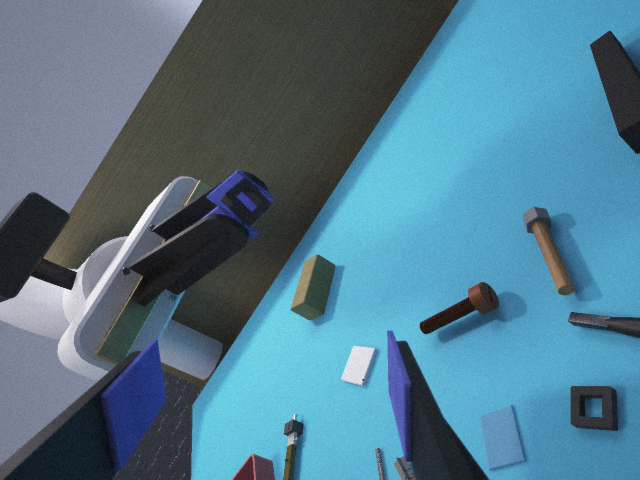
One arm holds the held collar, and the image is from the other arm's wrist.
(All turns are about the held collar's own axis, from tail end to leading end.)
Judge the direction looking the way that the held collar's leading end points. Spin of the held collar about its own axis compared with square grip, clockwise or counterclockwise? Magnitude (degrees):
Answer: 17° counterclockwise
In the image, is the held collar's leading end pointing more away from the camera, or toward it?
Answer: toward
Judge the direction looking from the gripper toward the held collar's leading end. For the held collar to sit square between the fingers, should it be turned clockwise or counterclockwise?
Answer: clockwise
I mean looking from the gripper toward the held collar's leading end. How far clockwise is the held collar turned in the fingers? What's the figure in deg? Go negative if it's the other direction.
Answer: -17
